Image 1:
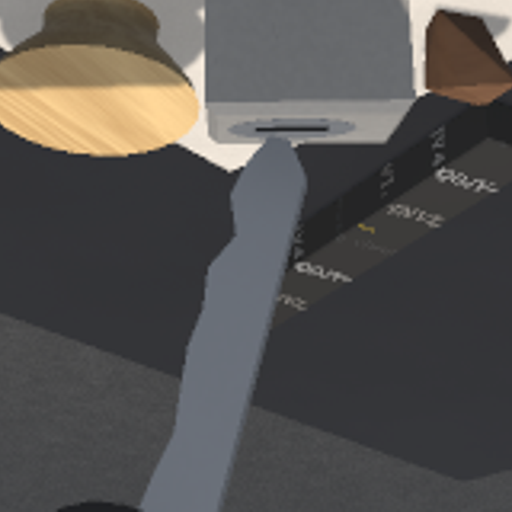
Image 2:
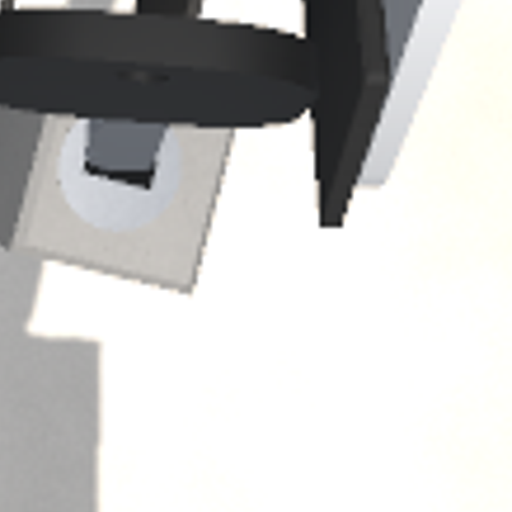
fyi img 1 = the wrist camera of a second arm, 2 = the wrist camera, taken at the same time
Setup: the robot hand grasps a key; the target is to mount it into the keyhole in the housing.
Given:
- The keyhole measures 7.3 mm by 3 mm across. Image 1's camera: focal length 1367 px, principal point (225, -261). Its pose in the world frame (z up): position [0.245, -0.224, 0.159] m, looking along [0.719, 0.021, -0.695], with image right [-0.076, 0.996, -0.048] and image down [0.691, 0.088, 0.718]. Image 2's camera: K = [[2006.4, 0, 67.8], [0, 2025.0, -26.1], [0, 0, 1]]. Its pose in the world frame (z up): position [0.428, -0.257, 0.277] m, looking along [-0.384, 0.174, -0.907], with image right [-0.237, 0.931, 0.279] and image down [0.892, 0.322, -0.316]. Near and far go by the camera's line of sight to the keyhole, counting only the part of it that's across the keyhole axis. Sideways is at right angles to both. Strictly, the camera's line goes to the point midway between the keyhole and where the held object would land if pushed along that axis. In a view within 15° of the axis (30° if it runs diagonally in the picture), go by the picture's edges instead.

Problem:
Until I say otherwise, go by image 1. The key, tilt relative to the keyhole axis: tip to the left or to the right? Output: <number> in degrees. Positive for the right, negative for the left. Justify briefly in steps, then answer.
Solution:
Tip at (281, 142)
30 mm back along its center line: (188, 474)
If it were straight, that would be at (291, 492)
The difference has a component of 100.6 px to the left
At about 11.5 px/mm, that's 100.6 / 11.5 = 8.7 mm
Its tail end leans asin(8.7 / 30) = 17° that way, so its tip points to the right
Final answer: 17
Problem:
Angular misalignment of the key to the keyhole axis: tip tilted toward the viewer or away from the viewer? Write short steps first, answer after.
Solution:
If it were straight, the key would be seen about 82° from end-on
It's seen about 72° from end-on
Its tail end leans 82 - 72 = 10° toward the viewer, so its tip points away from the viewer
Final answer: Away
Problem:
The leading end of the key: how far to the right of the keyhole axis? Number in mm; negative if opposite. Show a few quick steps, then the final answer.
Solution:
Tip at (281, 142), keyhole at (292, 128)
Gap along the axis ≈ 1.4 mm
Pushed straight in, it lands at (280, 127)
Its miss has a component of 11.1 px to the left
Scale that way ≈ 10.19 px/mm
Offset = 11.1 / 10.19 = 1.1 mm
Final answer: -1.1
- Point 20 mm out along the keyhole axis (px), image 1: (299, 351)
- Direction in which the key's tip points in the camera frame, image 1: [0.29, -0.79, 0.55]
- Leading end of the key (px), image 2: (116, 157)
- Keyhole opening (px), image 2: (120, 166)
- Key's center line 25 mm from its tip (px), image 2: (126, 117)
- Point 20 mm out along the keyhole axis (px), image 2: (185, 191)
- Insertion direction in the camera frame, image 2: [-0.26, -0.02, 0.96]
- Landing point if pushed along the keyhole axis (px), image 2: (112, 156)
